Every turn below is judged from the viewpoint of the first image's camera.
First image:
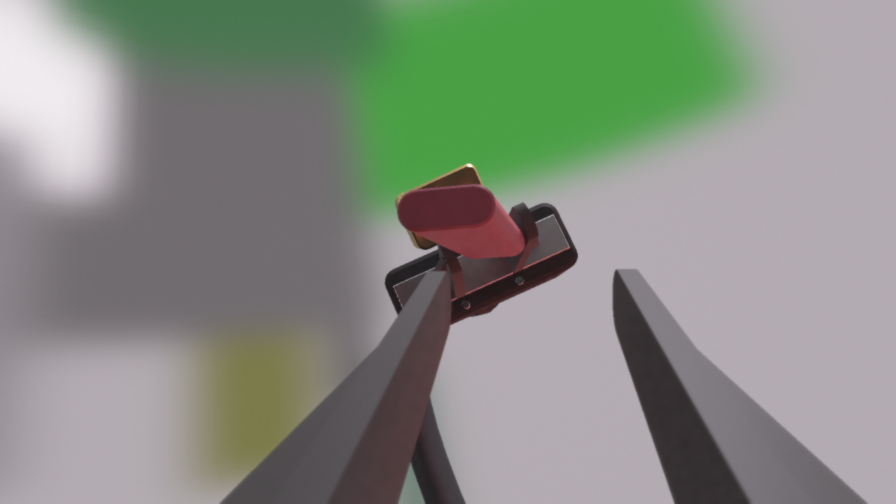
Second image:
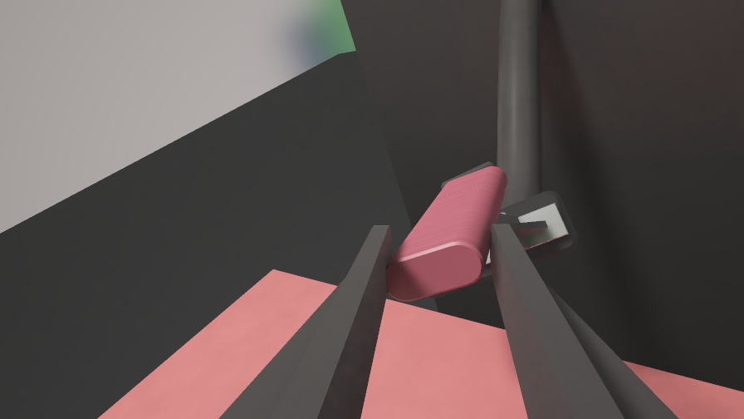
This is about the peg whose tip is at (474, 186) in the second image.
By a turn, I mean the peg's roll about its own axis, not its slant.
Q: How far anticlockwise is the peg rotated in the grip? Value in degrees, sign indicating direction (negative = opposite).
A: -22
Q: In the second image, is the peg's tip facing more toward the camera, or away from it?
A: away
